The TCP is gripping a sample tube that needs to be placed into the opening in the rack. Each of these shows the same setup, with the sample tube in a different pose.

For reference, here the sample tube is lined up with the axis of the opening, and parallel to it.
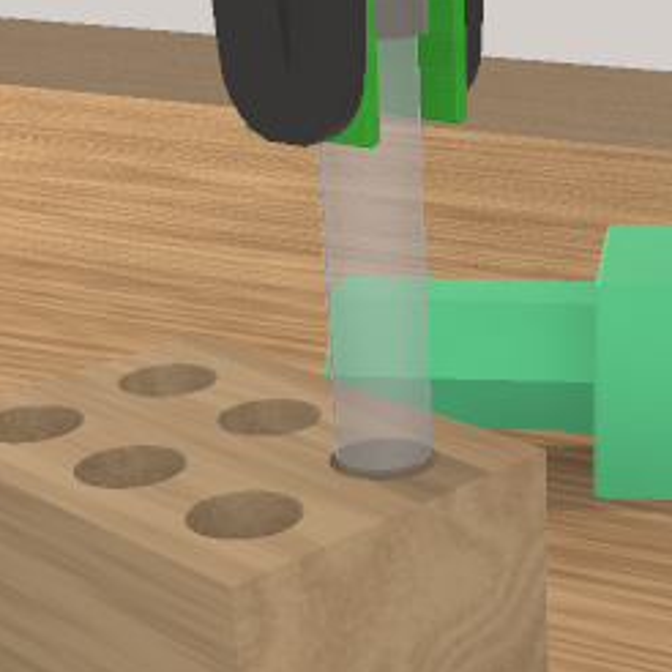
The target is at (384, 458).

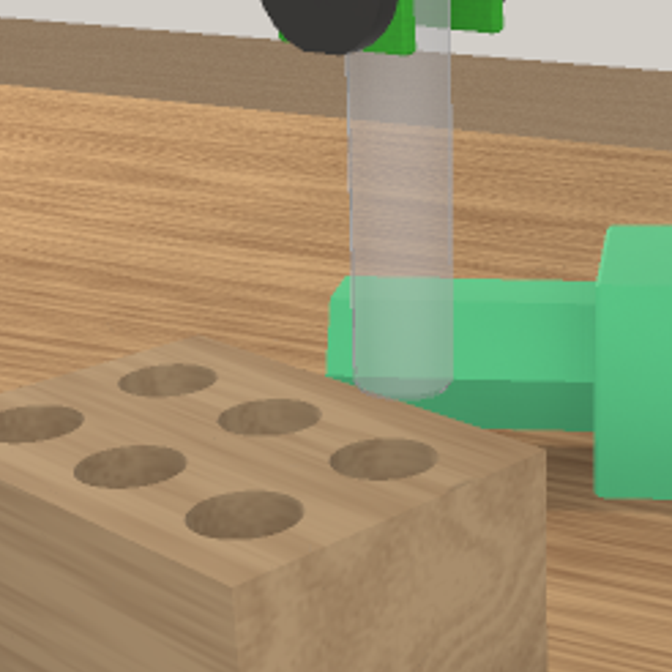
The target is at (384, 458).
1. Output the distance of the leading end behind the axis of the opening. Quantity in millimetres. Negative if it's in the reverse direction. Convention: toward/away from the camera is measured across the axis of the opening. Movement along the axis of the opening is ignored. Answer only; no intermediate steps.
-2.3

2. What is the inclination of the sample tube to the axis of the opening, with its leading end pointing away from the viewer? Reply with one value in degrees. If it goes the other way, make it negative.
-1.5

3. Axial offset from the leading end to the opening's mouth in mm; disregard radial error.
11.7 mm

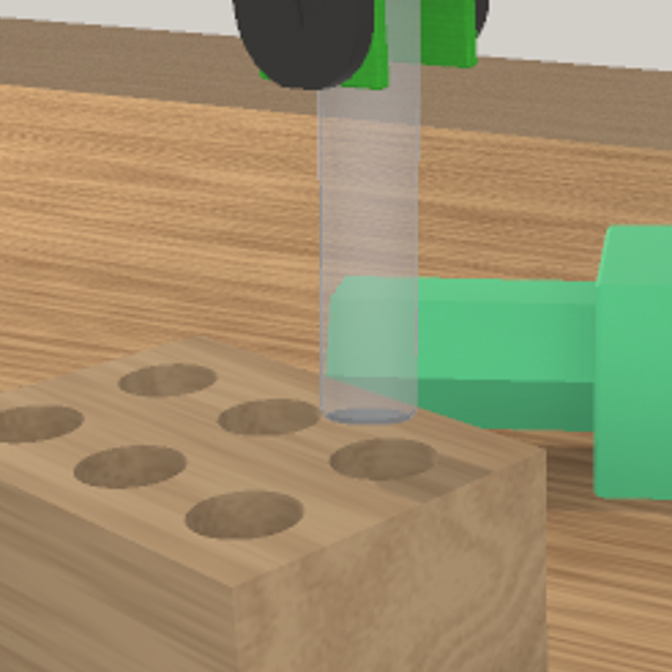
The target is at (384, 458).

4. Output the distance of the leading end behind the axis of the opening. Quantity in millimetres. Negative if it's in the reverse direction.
1.6

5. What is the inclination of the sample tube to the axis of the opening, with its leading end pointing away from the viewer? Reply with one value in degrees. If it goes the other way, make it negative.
-9.5

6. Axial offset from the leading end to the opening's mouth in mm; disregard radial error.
6.0 mm

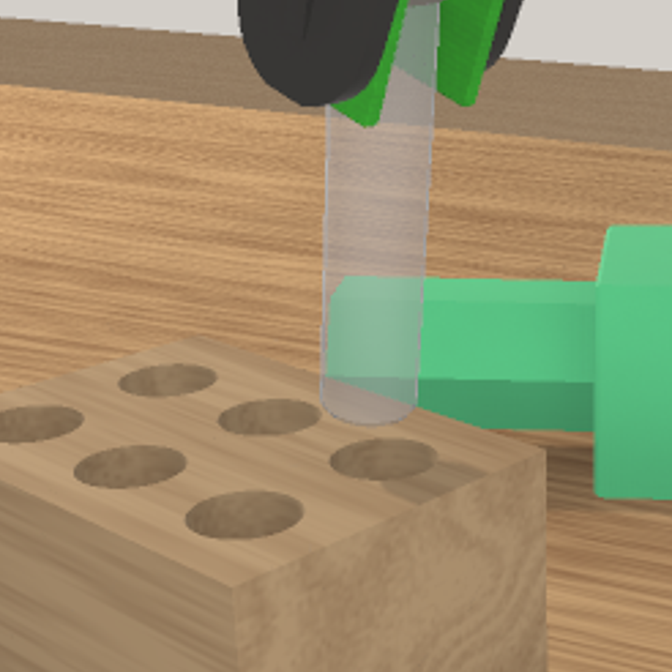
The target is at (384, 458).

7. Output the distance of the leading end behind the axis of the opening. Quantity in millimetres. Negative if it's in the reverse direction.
1.7

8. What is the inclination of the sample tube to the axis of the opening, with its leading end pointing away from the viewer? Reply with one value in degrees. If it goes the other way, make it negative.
9.3

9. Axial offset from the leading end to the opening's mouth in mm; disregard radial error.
7.7 mm

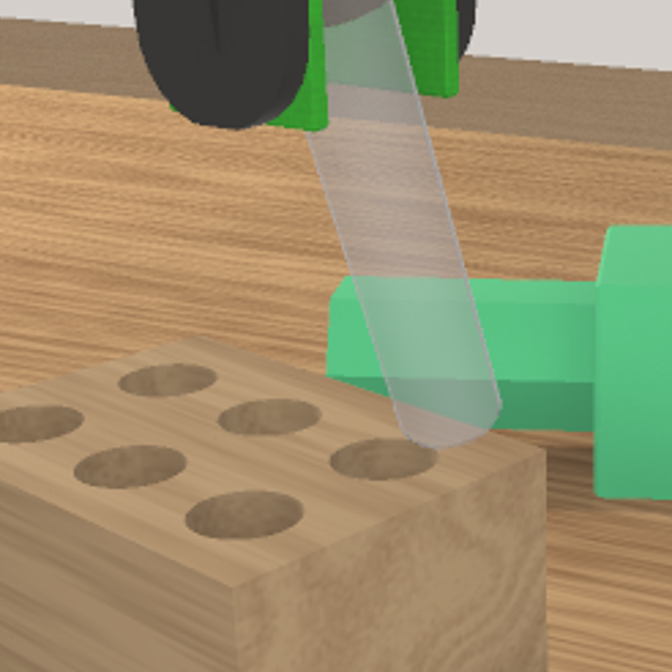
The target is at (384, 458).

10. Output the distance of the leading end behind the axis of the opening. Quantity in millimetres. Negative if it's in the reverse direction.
-16.5

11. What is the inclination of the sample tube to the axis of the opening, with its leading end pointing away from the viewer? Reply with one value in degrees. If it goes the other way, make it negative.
15.8

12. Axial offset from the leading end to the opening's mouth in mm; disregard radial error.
12.2 mm

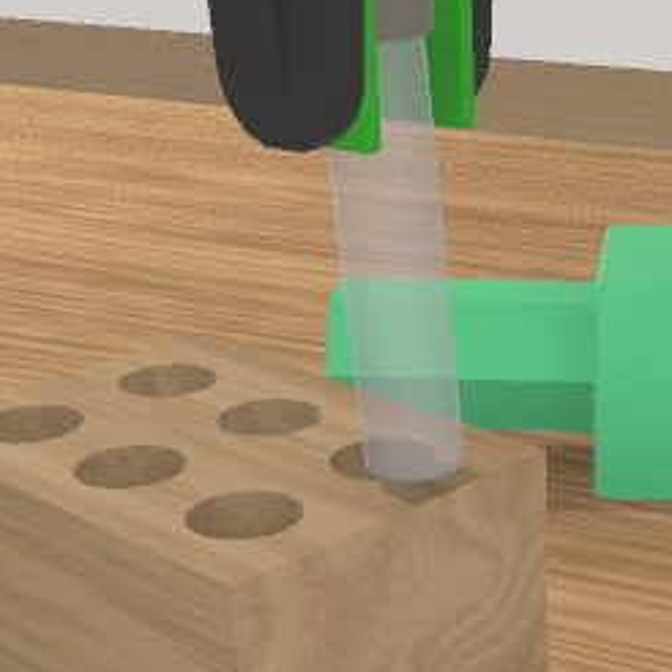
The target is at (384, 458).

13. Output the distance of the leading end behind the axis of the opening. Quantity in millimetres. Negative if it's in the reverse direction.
-6.6

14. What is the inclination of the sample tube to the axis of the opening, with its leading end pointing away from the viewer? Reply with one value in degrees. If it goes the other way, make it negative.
2.4

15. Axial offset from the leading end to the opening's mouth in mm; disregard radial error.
1.6 mm
